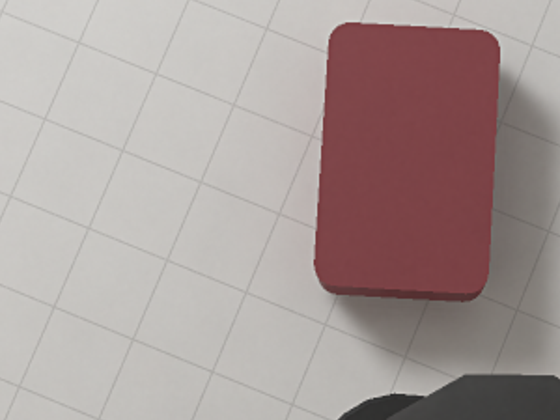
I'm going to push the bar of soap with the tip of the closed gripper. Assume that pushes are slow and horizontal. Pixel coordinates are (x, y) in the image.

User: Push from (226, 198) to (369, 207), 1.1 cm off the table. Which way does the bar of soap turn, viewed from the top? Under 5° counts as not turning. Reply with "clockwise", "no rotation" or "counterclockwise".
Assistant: counterclockwise
